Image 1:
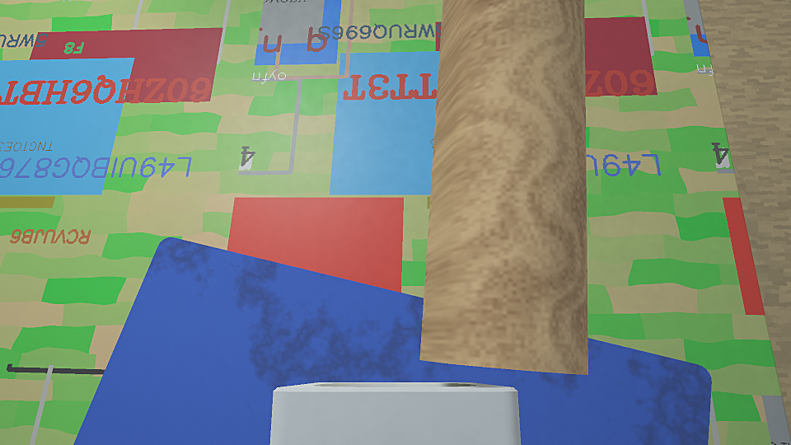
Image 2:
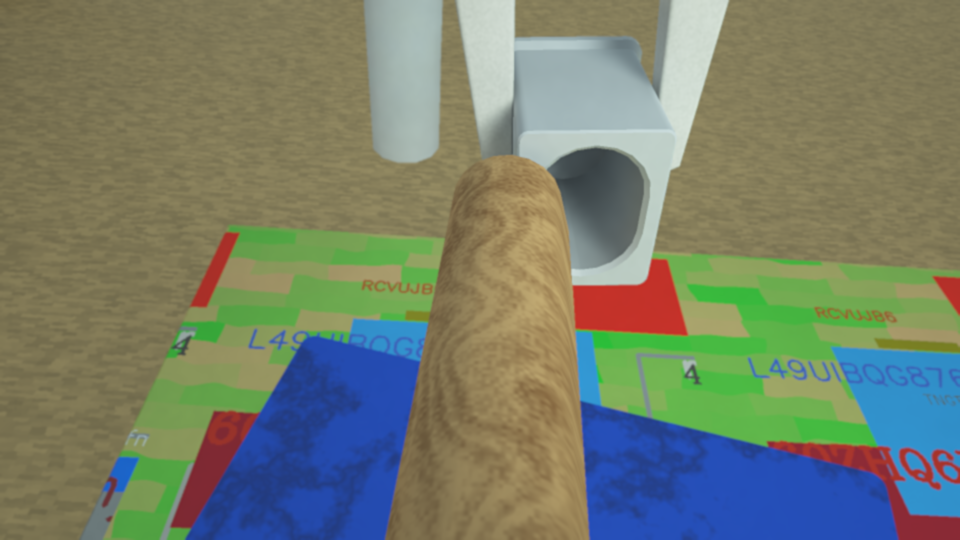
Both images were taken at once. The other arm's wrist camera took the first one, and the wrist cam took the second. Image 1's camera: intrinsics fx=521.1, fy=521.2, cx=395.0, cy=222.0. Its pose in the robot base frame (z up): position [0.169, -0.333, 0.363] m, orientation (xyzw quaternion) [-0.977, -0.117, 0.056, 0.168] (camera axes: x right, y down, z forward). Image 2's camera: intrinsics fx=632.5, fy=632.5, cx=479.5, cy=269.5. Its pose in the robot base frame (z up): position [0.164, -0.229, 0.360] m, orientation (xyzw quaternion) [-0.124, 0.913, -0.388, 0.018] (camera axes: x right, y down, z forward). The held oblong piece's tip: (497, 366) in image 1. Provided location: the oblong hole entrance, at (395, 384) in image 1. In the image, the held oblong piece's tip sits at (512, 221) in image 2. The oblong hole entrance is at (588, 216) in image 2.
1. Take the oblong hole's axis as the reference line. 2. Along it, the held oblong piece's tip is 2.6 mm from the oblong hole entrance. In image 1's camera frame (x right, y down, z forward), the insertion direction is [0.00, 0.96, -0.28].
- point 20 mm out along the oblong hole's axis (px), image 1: (395, 254)
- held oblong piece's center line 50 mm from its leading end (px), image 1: (506, 67)
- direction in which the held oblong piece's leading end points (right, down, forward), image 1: [-0.08, 0.97, -0.24]
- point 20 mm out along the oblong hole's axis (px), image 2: (603, 282)
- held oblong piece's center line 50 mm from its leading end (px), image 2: (500, 429)
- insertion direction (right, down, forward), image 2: [-0.01, -0.65, 0.76]
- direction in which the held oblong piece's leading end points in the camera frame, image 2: [0.07, -0.62, 0.78]
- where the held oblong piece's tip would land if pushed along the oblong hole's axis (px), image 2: (511, 213)
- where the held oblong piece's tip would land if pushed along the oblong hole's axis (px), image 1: (498, 384)
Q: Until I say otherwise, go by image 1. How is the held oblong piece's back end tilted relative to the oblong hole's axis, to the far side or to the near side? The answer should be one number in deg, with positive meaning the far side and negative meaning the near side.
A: -2
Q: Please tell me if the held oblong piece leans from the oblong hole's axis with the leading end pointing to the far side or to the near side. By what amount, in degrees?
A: far side, 2 degrees
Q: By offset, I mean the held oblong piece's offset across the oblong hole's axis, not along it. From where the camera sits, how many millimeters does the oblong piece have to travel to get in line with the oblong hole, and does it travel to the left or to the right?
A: 15.3 mm, to the left
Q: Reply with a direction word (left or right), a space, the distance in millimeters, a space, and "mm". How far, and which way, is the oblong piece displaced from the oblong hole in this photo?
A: right 15.3 mm
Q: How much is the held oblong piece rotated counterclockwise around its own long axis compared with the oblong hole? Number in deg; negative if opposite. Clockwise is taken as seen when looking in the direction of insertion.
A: 15
